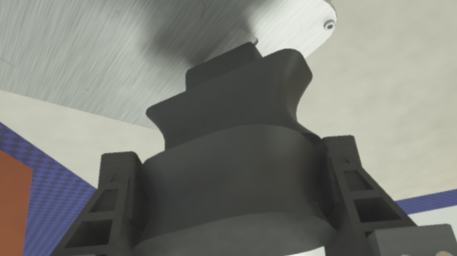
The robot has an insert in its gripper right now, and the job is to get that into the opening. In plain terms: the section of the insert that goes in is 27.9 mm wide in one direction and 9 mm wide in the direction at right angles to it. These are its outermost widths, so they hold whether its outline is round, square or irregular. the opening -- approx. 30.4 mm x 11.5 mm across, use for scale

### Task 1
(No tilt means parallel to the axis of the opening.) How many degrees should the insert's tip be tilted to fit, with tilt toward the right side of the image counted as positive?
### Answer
-4°

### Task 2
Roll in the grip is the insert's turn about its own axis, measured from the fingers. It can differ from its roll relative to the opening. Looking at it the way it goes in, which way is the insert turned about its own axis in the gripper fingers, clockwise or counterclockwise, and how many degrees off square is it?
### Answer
27° counterclockwise

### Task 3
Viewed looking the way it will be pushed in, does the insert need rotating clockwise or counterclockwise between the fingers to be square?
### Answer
clockwise

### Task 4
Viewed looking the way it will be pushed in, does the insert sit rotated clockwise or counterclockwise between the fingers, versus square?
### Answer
counterclockwise

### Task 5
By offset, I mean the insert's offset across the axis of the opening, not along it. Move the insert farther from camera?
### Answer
Yes

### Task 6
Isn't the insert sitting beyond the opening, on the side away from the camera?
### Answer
No

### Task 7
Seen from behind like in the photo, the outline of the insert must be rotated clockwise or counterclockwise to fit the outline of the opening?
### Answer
counterclockwise

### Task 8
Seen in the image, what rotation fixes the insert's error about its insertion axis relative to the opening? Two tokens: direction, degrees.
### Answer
anticlockwise 23

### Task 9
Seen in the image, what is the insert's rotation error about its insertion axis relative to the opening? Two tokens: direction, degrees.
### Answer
clockwise 23
